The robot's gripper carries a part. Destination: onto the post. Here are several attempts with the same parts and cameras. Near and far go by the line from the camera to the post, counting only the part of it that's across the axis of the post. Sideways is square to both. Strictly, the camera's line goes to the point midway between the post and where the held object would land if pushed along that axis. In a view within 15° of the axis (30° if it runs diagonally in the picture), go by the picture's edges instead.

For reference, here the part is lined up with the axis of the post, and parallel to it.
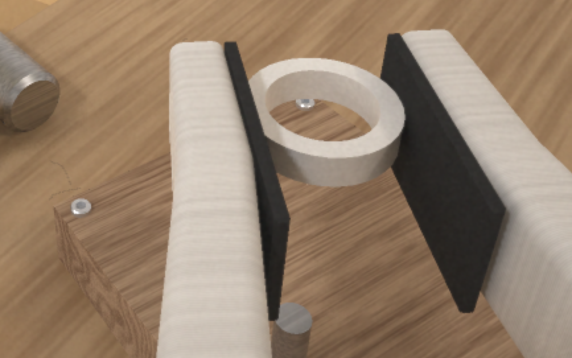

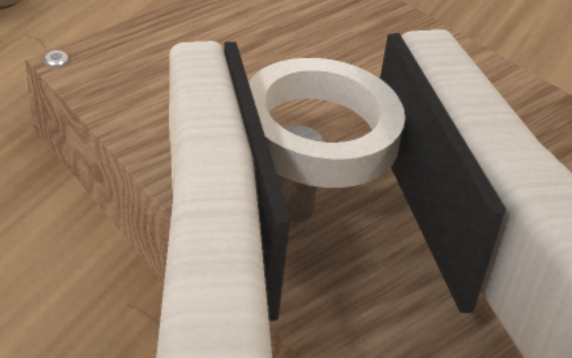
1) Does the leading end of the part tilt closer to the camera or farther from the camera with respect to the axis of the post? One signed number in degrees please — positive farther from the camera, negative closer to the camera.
+0.3
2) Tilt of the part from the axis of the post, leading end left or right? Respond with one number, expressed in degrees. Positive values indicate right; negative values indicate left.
-0.1
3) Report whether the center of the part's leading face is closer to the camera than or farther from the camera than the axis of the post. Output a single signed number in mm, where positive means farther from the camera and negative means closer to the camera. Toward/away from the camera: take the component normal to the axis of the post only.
+2.1
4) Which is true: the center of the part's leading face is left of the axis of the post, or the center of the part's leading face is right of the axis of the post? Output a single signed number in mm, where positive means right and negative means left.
+2.7
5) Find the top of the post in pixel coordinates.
[300, 139]
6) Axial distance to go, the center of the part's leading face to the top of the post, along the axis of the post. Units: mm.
0.2 mm

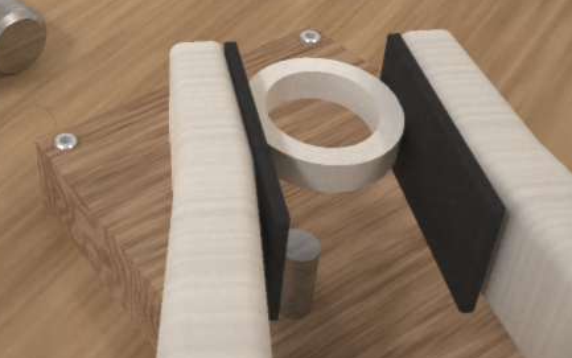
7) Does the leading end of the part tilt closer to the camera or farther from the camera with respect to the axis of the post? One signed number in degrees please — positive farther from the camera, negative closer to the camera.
+3.4
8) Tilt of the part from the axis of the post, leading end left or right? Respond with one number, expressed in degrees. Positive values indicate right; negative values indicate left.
-1.2
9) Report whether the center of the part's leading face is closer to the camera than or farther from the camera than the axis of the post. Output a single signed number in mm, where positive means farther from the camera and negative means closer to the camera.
+5.6
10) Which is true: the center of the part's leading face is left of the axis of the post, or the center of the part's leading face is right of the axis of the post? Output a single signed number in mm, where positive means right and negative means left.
+0.6
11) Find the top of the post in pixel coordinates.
[299, 244]
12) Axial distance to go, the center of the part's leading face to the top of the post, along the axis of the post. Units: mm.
21.9 mm

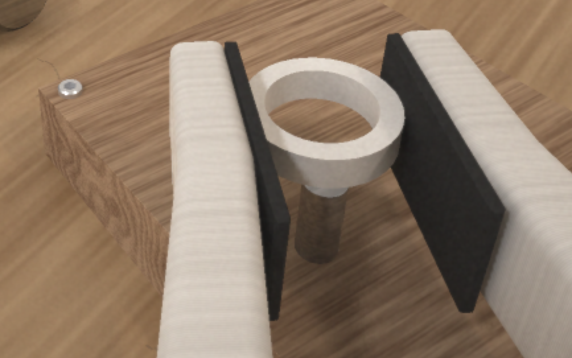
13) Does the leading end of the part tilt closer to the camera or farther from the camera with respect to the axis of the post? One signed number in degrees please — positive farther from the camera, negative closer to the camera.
+1.1
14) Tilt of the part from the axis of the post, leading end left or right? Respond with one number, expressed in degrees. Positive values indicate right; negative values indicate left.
+0.9
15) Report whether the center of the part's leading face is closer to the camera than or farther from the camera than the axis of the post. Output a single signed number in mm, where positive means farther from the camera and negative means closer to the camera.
+7.5
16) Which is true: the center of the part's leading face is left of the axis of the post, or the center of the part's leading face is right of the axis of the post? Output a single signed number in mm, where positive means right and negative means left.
-2.2
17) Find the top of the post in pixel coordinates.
[325, 180]
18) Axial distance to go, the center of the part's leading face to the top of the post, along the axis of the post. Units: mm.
3.5 mm

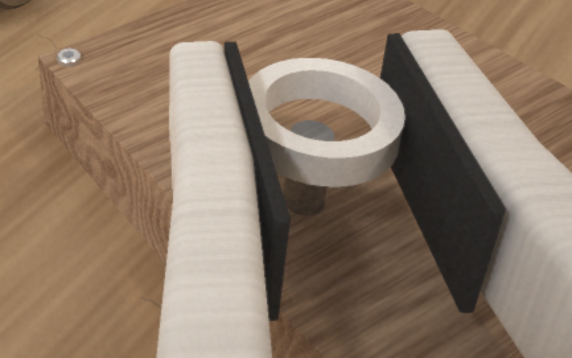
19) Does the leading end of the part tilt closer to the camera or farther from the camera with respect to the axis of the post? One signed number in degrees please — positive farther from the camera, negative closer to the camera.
+0.1
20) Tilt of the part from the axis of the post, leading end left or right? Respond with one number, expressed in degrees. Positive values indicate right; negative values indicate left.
+0.2
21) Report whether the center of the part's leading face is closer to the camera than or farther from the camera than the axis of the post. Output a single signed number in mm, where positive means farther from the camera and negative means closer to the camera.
-1.4
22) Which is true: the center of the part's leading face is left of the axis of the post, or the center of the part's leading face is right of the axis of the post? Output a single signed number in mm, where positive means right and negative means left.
+0.9
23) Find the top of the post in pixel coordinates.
[312, 134]
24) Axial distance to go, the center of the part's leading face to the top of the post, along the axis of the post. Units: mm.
1.7 mm

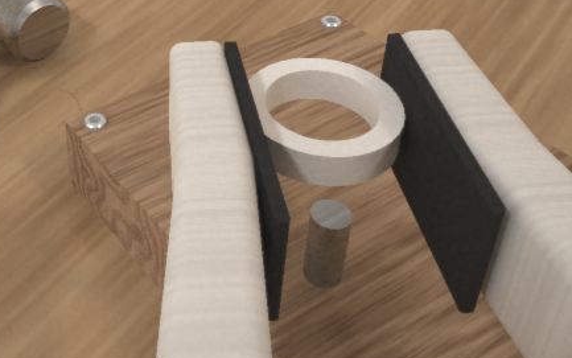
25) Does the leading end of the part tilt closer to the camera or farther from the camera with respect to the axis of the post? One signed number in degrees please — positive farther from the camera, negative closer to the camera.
0.0
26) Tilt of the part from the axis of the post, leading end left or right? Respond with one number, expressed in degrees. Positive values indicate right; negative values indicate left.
0.0
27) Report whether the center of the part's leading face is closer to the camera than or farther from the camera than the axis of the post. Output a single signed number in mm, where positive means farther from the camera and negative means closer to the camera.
-2.8
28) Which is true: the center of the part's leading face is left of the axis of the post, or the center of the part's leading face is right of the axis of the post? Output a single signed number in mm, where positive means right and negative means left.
-4.2
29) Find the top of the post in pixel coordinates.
[331, 214]
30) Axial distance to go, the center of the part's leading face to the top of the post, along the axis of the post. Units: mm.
21.4 mm

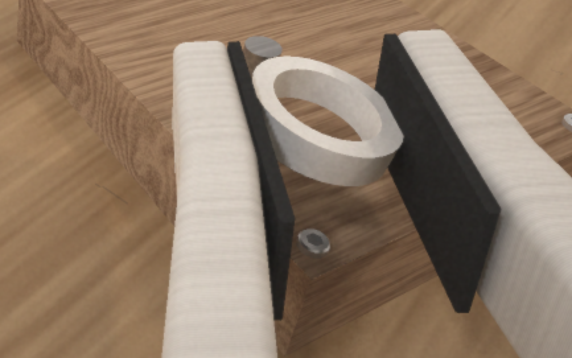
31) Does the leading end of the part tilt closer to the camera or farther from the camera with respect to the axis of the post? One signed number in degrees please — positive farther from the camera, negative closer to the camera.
-3.8
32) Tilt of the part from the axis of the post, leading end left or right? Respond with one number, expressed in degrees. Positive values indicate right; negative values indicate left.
-8.1
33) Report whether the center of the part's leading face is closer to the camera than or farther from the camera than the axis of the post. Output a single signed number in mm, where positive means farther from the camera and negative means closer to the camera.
-26.1
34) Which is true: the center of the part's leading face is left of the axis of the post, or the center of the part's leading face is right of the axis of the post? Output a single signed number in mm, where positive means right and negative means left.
+12.7
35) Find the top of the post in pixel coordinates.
[263, 46]
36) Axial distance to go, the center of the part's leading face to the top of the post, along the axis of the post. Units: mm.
2.1 mm

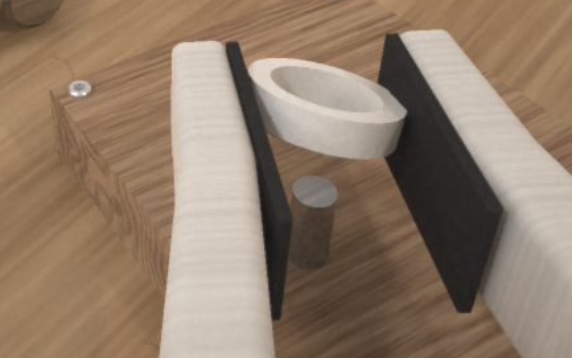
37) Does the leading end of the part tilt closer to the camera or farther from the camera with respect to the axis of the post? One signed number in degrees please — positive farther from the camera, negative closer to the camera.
-20.6
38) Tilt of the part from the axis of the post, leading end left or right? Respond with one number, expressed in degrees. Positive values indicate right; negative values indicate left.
-7.6
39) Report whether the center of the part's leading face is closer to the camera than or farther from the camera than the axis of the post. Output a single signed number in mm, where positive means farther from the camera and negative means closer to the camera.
+4.5
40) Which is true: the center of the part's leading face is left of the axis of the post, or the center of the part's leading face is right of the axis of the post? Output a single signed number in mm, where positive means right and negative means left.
-1.3
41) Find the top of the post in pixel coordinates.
[315, 191]
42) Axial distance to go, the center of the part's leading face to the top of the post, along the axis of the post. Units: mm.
11.8 mm
